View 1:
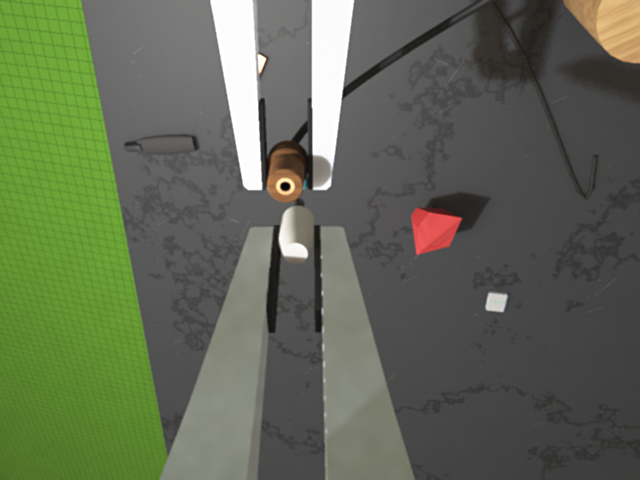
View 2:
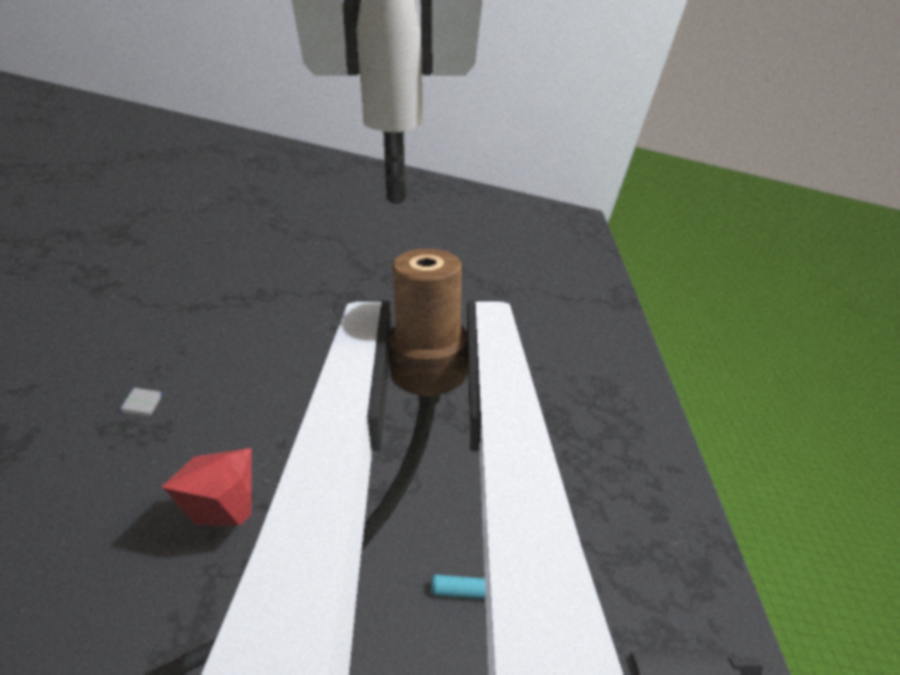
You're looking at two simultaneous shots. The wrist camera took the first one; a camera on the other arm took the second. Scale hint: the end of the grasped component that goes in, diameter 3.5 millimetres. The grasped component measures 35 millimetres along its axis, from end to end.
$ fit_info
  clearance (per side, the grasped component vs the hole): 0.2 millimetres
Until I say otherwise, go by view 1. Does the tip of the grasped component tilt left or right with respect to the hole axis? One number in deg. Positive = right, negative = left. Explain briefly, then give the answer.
Tip at (299, 202)
30 mm back along its center line: (296, 245)
If it were straight, that would be at (297, 252)
The difference has a component of 1.6 px left
At about 3.72 px/mm, that's 1.6 / 3.72 = 0.4 mm
Its back end leans asin(0.4 / 30) = 1° that way, so its tip points right
Answer: 1

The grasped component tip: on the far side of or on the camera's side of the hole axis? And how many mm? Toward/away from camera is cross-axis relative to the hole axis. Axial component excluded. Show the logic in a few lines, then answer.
View 1: tip at (299, 202), hole at (285, 186)
View 2: tip at (396, 200), hole at (426, 262)
Let g be the gap along the axis, d the offset away from view 1's camera, and s the offset to the right in view 1
s ≈ 5.1 mm
In view 1 it looks 4.7 mm out along the axis: 0.42 g + 0.91 d - 0.03 s = 4.7
In view 2 it looks 10.7 mm out along the axis: 0.9 g + 0.44 d + 0.06 s = 10.7
Solving: g = 11.5 mm, d = 0.0 mm
Answer: 0.0 mm

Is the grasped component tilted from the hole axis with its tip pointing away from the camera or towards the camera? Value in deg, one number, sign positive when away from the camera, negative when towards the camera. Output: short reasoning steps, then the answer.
If it were straight, the grasped component would be seen about 27° from end-on
It's seen about 22° from end-on
Its back end leans 27 - 22 = 5° towards the camera, so its tip points away from the camera
Answer: 5
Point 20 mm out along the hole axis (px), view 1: (282, 213)
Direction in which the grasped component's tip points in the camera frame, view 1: [-0.01, -0.45, 0.89]
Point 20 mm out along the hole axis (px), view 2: (424, 154)
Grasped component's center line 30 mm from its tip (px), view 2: (388, 13)
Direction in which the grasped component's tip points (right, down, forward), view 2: [-0.01, 0.80, 0.60]
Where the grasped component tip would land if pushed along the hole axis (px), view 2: (399, 261)
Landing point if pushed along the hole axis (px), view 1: (300, 187)

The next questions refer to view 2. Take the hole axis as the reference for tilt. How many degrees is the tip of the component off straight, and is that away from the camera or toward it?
4°, away from the camera

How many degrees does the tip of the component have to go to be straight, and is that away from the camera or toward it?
4°, toward the camera

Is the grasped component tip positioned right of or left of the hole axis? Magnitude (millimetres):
Left, 5.0 mm

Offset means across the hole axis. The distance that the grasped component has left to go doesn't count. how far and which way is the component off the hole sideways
5.0 mm left
